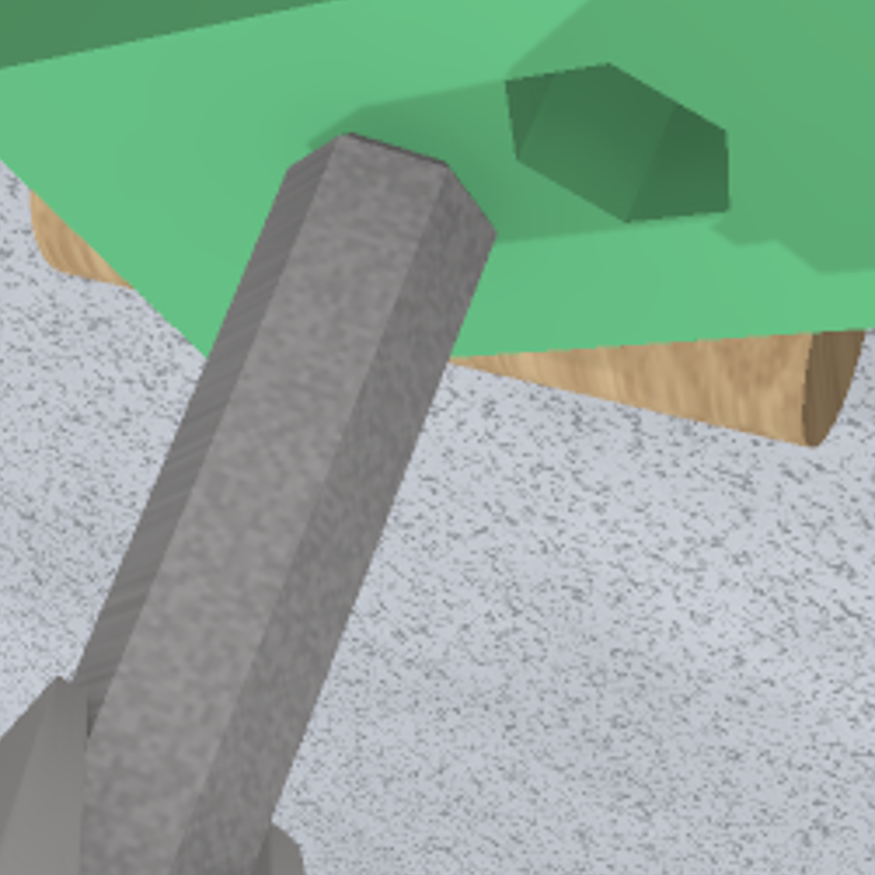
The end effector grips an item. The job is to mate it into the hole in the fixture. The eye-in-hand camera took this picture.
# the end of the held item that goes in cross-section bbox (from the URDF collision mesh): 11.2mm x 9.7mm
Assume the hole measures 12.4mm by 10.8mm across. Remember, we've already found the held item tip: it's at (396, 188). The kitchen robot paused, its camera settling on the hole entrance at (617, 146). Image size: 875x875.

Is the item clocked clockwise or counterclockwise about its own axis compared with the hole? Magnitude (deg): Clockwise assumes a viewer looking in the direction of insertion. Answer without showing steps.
20 degrees counterclockwise
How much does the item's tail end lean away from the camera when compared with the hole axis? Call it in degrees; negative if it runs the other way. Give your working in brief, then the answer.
Leading end at (396, 188)
30 mm back along its center line: (182, 718)
If it were straight, that would be at (156, 697)
The difference has a component of 9.6 px away from the camera
At about 6.96 px/mm, that's 9.6 / 6.96 = 1.4 mm
Its tail end leans asin(1.4 / 30) = 3° that way, so its leading end points towards the camera
Answer: 3
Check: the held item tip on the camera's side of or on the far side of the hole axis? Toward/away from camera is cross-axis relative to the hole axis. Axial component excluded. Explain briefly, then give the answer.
Leading end at (396, 188), hole at (617, 146)
Gap along the axis ≈ 0.5 mm
Pushed straight in, it lands at (400, 181)
Its miss has a component of 120.5 px away from the camera
Scale that way ≈ 11.01 px/mm
Offset = 120.5 / 11.01 = 10.9 mm
Answer: Far side
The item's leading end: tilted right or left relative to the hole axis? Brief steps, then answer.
Leading end at (396, 188)
30 mm back along its center line: (182, 718)
If it were straight, that would be at (156, 697)
The difference has a component of 31.6 px right
At about 21.48 px/mm, that's 31.6 / 21.48 = 1.5 mm
Its tail end leans asin(1.5 / 30) = 3° that way, so its leading end points left
Answer: Left
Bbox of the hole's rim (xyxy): [505, 65, 729, 221]
